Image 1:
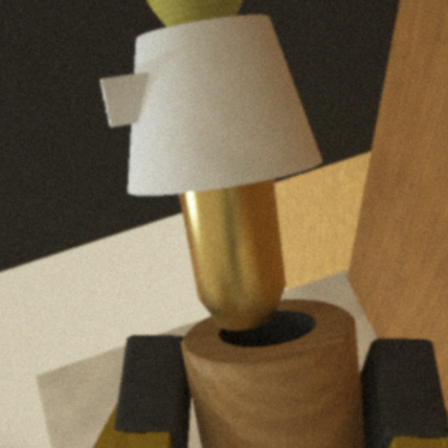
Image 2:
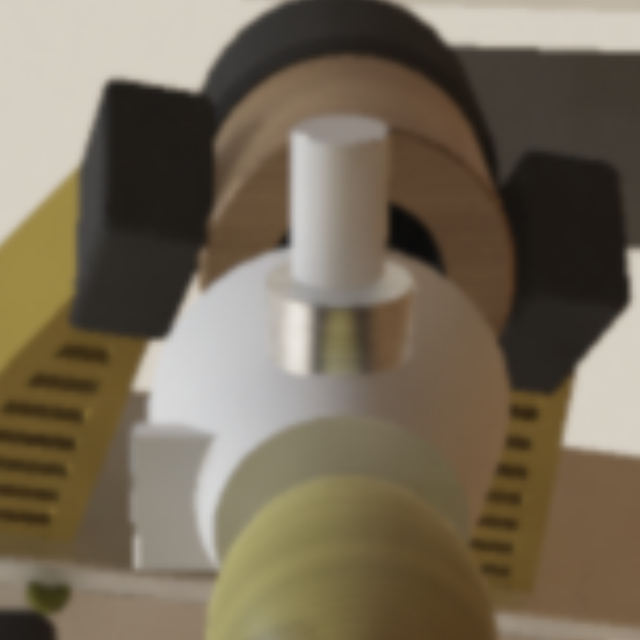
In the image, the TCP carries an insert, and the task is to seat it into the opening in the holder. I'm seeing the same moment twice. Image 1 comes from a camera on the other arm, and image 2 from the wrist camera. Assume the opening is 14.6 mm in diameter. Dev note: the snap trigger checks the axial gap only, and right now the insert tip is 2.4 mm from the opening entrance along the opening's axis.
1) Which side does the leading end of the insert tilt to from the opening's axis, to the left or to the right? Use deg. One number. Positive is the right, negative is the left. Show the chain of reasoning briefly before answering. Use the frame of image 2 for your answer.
Leading end at [318, 308]
30 mm back along its center line: [335, 477]
If it were straight, that would be at [335, 477]
The difference has a component of 0.0 px to the right
At about 15.08 px/mm, that's 0.0 / 15.08 = 0.0 mm
Its back end leans asin(0.0 / 30) = 0° that way
So: 0

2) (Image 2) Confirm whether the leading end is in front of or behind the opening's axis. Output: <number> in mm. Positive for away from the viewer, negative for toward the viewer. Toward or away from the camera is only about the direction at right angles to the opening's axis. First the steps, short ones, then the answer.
Image 2: leading end at [318, 308], opening at [356, 283]
Image 1: leading end at [246, 319], opening at [266, 327]
Let g be the gap along the axis, d the offset away from image 2's camera, and s the offset to the right in image 2
s ≈ -3.3 mm
In image 2 it looks 1.5 mm out along the axis: 0.36 g + 0.93 d + 0.03 s = 1.5
In image 1 it looks 1.6 mm out along the axis: 0.93 g - 0.33 d + 0.12 s = 1.6
Solving: g = 2.4 mm, d = 0.8 mm
So: 0.8
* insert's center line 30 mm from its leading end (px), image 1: [212, 97]
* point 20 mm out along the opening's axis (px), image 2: [371, 383]
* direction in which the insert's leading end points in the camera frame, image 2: [0.00, -0.53, 0.85]
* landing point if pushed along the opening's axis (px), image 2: [317, 297]
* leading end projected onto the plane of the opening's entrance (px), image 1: [248, 334]
